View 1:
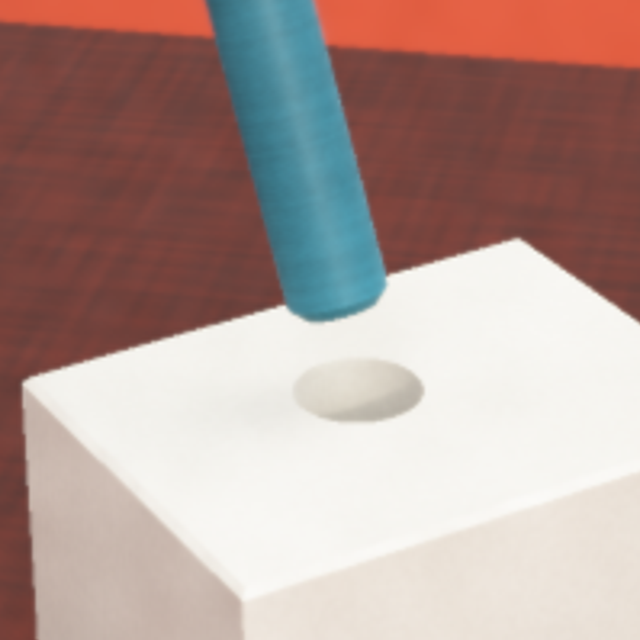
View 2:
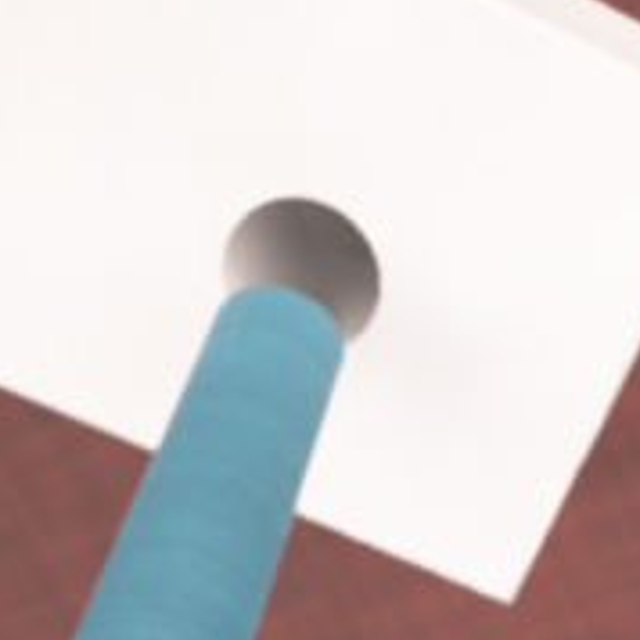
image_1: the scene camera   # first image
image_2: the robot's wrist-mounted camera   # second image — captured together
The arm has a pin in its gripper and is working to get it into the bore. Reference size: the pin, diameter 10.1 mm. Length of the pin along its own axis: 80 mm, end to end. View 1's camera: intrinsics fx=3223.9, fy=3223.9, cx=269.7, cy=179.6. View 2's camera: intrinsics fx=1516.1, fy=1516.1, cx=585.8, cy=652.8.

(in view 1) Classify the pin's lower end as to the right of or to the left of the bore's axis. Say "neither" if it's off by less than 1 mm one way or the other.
left
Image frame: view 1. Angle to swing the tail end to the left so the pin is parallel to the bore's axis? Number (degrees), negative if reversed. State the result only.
-14
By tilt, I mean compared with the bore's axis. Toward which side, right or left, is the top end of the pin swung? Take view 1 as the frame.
left
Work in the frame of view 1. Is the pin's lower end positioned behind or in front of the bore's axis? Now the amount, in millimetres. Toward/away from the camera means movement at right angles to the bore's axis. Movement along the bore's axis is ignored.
1.0 mm behind
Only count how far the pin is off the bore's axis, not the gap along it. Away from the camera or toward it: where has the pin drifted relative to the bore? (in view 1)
Away from it
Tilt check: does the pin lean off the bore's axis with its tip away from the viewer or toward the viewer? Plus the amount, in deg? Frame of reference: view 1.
15 degrees toward
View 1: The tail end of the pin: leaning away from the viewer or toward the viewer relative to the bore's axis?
away
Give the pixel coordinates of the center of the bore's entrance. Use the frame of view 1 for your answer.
(358, 390)
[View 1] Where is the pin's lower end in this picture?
(341, 310)
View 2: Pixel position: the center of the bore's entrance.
(301, 278)
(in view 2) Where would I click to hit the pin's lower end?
(283, 330)
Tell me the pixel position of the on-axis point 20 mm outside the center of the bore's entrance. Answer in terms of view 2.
(246, 353)
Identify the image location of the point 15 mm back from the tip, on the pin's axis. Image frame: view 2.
(233, 461)
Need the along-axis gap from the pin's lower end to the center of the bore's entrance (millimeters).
8.3
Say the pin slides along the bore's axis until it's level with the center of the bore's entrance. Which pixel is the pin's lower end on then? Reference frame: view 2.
(303, 301)
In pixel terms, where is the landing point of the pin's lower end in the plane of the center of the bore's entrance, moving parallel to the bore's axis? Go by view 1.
(342, 384)
